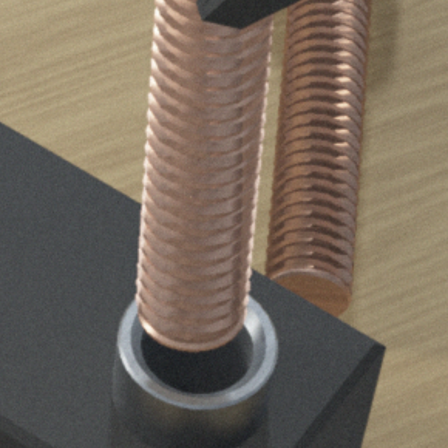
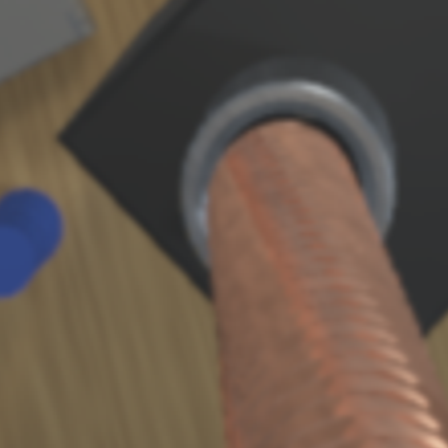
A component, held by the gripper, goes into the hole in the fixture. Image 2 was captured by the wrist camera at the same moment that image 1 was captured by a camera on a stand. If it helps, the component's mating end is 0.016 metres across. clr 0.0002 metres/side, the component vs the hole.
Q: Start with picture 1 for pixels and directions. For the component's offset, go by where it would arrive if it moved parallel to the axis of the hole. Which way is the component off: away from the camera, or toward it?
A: toward
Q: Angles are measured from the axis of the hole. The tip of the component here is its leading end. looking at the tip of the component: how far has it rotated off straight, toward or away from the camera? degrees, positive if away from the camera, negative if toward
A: -8°
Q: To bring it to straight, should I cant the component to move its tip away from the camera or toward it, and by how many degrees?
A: Tip away from the camera, 8°
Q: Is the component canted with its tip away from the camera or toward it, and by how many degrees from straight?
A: Tip toward the camera, 8°
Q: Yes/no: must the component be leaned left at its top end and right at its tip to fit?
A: no
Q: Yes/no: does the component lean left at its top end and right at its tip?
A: yes
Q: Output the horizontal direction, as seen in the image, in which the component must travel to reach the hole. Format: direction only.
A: right
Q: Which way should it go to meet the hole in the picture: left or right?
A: Right
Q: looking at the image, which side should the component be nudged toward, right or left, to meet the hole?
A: right
